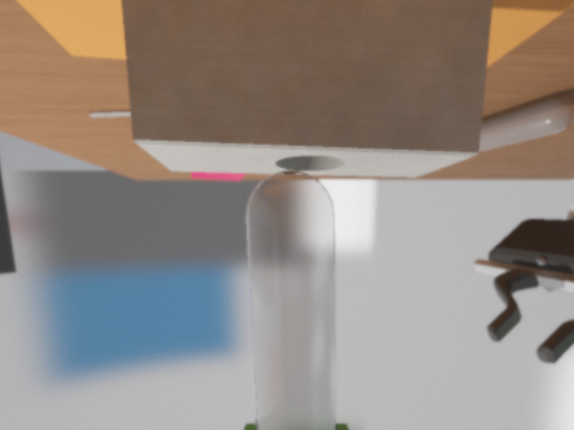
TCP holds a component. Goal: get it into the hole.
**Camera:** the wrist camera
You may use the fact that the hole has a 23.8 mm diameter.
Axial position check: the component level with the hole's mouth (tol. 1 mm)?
No
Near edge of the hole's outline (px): [310, 155]
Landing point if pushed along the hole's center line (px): [289, 137]
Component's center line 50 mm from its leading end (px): [294, 361]
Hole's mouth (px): [309, 164]

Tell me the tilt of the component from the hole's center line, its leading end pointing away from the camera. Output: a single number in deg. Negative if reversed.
2

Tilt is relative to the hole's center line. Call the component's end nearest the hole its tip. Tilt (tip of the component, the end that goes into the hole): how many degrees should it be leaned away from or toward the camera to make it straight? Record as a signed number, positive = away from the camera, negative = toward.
-2°
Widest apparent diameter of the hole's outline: 70 px
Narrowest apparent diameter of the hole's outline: 16 px
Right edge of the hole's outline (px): [344, 164]

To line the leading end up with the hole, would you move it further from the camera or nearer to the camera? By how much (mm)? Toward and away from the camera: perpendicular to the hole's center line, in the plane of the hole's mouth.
Further, 30.0 mm

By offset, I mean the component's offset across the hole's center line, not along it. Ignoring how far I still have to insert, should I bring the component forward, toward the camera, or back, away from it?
I should bring it back.
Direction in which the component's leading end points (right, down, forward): [-0.02, -0.99, -0.13]
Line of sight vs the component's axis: 77°
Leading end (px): [289, 172]
